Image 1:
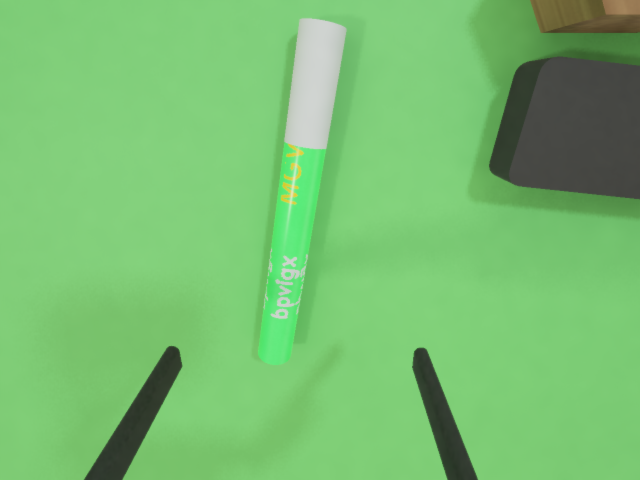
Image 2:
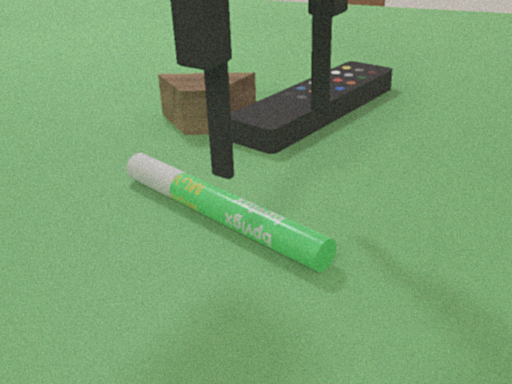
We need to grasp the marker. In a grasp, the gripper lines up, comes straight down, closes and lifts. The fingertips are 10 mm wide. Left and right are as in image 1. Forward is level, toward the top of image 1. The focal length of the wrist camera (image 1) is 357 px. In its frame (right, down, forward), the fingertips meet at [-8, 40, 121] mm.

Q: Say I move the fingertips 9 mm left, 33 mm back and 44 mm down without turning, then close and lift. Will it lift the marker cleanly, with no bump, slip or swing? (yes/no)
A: yes

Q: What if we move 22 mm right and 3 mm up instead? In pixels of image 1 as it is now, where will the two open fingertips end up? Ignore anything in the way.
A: [245, 363] and [482, 365]

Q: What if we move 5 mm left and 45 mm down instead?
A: [209, 289] and [380, 289]

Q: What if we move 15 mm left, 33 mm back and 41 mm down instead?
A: [193, 353] and [354, 354]

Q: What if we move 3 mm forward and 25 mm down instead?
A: [204, 306] and [398, 307]

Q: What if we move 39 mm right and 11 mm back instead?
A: [297, 381] and [522, 383]
